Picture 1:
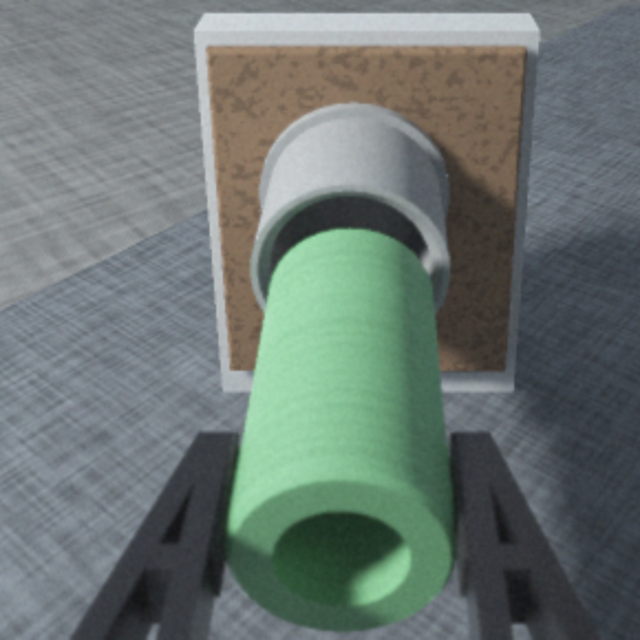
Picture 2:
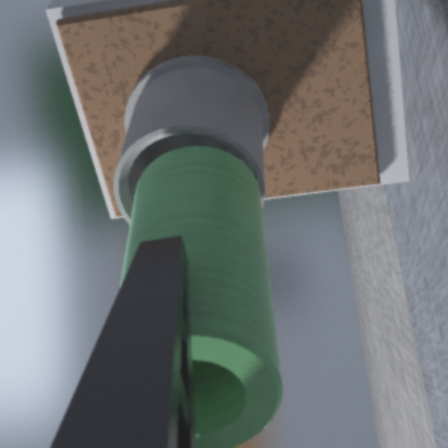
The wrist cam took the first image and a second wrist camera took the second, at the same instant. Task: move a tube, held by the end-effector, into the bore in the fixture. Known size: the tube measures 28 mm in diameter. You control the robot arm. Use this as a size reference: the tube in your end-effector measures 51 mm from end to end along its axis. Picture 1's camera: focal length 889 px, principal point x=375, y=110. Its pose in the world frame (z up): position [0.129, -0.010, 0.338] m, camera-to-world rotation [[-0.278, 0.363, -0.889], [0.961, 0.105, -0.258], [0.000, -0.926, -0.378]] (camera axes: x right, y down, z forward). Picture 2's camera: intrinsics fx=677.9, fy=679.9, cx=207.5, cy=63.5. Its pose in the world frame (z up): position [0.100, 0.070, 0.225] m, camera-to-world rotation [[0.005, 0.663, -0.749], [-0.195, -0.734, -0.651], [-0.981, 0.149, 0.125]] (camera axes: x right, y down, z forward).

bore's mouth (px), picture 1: x=350, y=273
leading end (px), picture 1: x=351, y=298
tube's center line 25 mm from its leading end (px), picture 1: x=347, y=403
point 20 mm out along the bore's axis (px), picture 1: x=346, y=345
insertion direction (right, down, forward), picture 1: [0.00, -0.38, 0.93]
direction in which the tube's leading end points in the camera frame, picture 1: [0.00, -0.42, 0.91]
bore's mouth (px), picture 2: x=188, y=191
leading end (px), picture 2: x=197, y=199
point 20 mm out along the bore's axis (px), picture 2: x=181, y=251
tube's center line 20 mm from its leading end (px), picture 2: x=196, y=261
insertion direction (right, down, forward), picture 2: [0.05, -0.44, 0.90]
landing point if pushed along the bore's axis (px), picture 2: x=198, y=189
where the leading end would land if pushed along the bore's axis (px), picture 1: x=351, y=285

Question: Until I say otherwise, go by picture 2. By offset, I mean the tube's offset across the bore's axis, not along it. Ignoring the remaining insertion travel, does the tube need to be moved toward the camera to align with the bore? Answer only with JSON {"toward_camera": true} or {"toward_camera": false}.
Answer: {"toward_camera": false}

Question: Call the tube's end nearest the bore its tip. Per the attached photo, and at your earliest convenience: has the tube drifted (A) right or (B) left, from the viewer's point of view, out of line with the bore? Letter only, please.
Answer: A

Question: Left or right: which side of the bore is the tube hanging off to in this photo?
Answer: right

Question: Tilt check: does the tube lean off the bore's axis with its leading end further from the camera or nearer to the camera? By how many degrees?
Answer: 1 degree further

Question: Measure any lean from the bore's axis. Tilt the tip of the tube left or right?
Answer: Right
